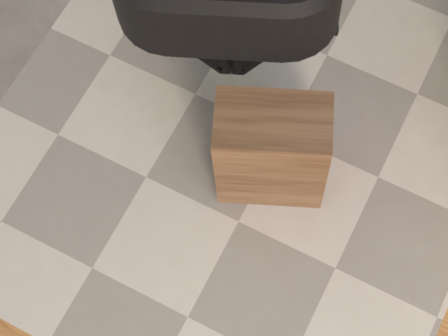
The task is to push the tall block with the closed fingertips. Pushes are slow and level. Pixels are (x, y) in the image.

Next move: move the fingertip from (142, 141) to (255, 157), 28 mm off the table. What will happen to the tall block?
It slides along with almost no turn.
